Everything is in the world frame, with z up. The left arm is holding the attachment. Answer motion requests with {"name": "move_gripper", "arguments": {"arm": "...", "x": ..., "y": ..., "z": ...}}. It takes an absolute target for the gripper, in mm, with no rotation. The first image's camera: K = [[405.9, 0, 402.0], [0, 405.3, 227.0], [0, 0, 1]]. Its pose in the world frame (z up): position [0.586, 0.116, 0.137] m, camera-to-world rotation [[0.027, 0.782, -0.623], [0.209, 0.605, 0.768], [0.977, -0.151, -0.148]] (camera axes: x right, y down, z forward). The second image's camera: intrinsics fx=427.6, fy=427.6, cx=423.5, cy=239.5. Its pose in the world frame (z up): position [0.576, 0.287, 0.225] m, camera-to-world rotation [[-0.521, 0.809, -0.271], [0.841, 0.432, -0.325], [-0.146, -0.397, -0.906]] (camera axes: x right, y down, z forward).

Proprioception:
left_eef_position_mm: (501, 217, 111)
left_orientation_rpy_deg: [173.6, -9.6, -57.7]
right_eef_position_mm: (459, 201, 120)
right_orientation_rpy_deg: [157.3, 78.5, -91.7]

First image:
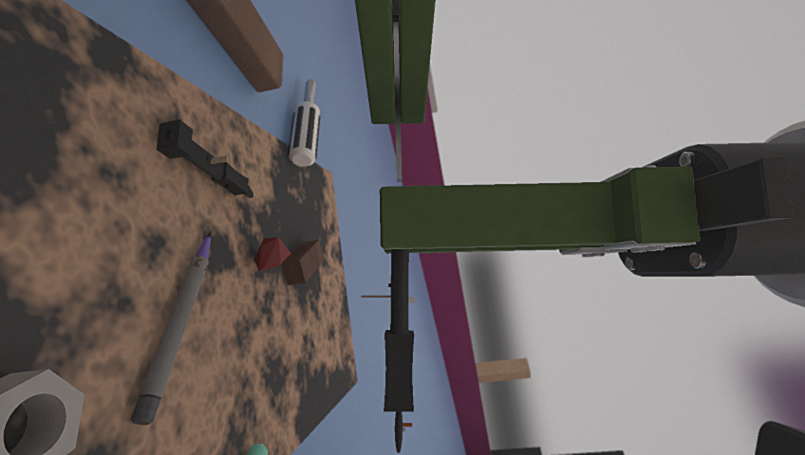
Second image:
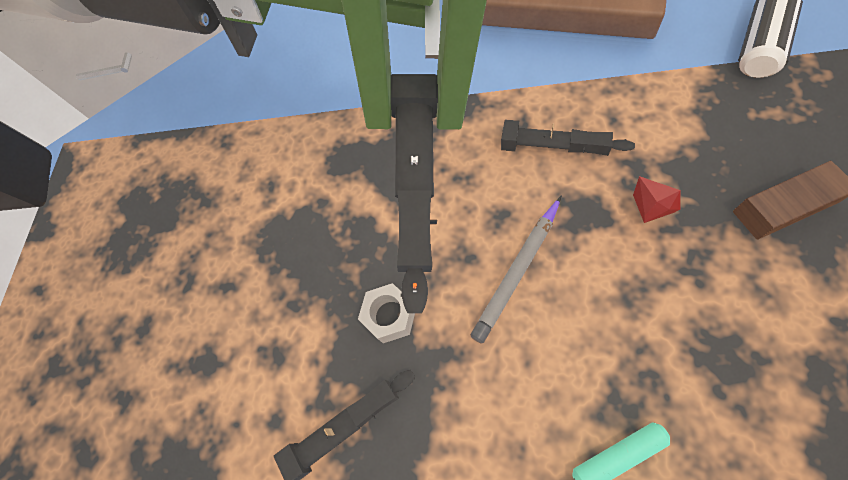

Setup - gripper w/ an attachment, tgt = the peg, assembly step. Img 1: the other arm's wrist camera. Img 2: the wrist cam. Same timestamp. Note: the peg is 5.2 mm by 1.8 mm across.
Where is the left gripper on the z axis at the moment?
111
